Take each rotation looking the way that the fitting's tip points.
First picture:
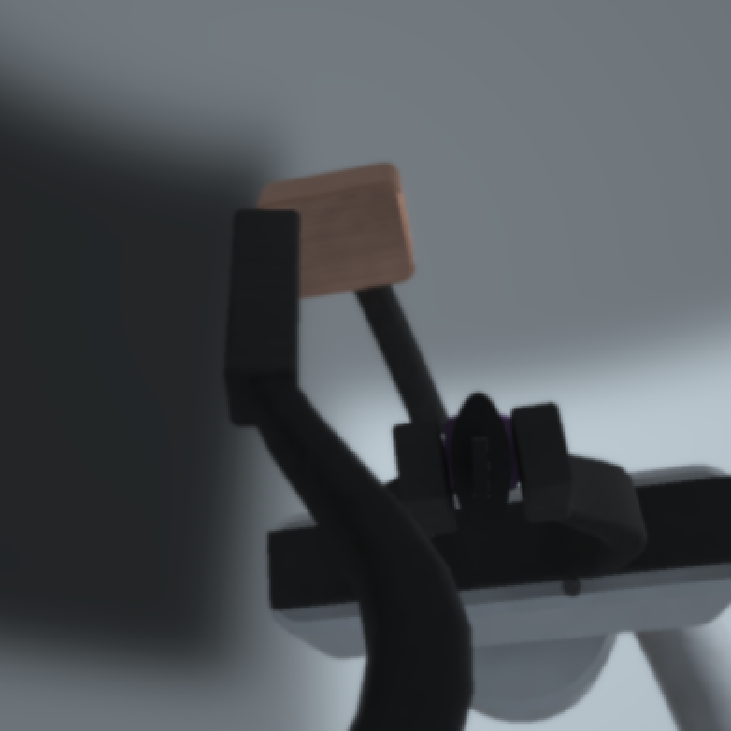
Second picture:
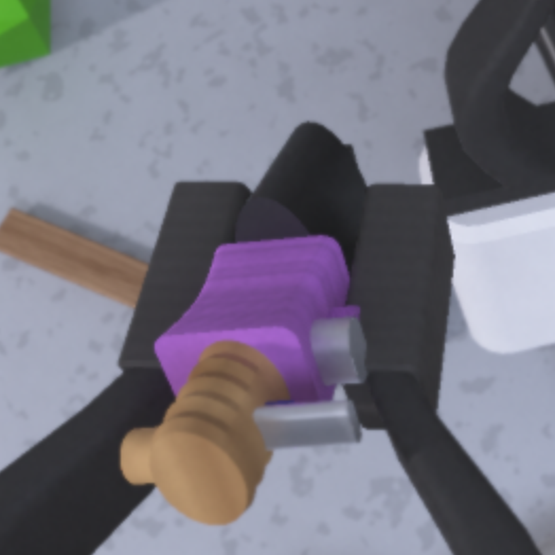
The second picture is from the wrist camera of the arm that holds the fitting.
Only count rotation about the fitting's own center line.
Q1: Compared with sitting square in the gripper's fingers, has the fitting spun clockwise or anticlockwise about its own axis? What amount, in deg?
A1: Anticlockwise, 7.2 deg
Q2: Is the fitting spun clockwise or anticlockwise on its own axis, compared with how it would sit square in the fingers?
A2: Anticlockwise
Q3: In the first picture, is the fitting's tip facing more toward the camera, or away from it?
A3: Toward
